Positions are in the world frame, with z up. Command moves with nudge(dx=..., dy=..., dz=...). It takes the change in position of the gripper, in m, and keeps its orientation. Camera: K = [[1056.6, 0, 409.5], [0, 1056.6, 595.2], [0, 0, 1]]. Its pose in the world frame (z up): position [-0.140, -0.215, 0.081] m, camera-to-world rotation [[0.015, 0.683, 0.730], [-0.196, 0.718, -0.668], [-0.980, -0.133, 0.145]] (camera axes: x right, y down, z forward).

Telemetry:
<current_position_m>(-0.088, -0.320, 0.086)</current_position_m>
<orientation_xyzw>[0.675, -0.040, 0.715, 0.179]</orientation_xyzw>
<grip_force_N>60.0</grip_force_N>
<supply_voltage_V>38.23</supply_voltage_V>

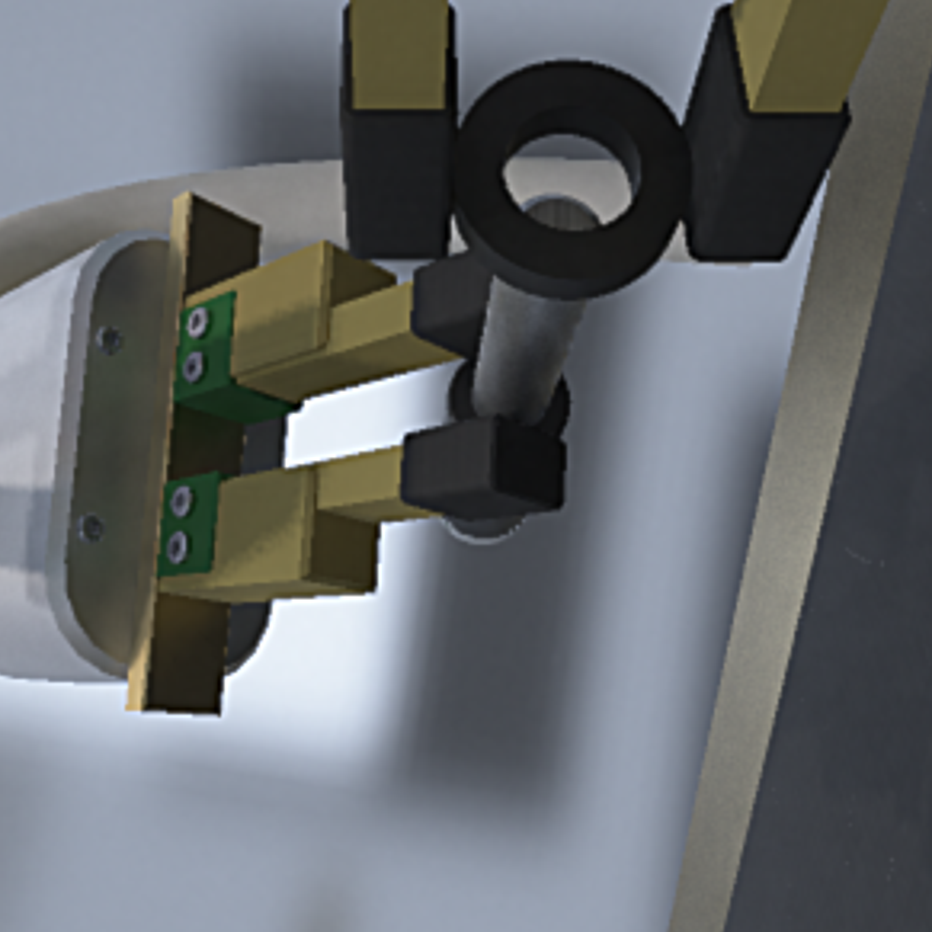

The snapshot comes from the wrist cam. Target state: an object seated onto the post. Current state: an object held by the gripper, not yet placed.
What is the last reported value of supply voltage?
38.23 V
